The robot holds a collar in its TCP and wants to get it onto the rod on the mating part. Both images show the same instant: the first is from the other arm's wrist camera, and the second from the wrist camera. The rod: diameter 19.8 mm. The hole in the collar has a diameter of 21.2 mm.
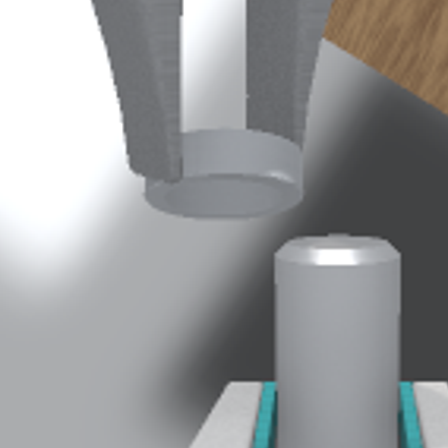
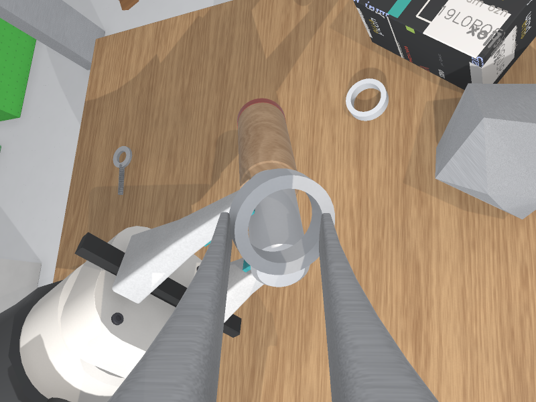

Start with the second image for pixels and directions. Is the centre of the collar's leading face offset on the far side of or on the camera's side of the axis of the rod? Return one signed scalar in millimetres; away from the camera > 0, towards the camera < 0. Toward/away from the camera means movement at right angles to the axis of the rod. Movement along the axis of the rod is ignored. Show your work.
The second image: leading end at (277, 217), rod at (280, 270)
The first image: leading end at (224, 198), rod at (337, 242)
Let g be the gap along the axis, d the offset away from the second image's camera, and s the offset to the right in the second image
s ≈ 1.1 mm
In the second image it looks -14.9 mm out along the axis: 0.71 g + 0.7 d = -14.9
In the first image it looks 7.6 mm out along the axis: 0.99 g - 0.08 d + 0.11 s = 7.6
Solving: g = 5.4 mm, d = -26.8 mm
Answer: -26.8
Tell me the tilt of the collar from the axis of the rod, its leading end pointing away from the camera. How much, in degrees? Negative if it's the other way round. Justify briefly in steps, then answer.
Leading end at (277, 217)
10 mm back along its center line: (289, 229)
If it were straight, that would be at (280, 240)
The difference has a component of 7.6 px towards the camera
At about 2.87 px/mm, that's 7.6 / 2.87 = 2.6 mm
Its rear end leans asin(2.6 / 10) = 15° that way, so its leading end points away from the camera
Answer: 15
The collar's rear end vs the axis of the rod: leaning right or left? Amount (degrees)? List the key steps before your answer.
Leading end at (277, 217)
10 mm back along its center line: (289, 229)
If it were straight, that would be at (280, 240)
The difference has a component of 9.9 px right
At about 3.8 px/mm, that's 9.9 / 3.8 = 2.6 mm
Its rear end leans asin(2.6 / 10) = 15° that way, so its leading end points left
Answer: right, 15 degrees
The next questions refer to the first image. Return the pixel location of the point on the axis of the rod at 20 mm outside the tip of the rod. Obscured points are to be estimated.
(337, 114)
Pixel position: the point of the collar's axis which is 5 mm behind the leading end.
(223, 172)
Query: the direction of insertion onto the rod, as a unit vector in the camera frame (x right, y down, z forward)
[0.00, 1.00, 0.10]
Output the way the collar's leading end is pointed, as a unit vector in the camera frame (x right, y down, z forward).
[0.05, 0.96, -0.28]
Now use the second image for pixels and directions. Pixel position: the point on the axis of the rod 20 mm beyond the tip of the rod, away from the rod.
(287, 319)
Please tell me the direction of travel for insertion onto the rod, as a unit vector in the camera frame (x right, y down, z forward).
[-0.07, -0.59, 0.80]
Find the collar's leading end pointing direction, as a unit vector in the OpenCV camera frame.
[-0.29, -0.30, 0.91]
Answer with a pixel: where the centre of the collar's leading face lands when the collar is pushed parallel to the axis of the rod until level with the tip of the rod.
(275, 205)
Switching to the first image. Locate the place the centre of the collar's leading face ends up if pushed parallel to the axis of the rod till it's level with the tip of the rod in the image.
(224, 228)
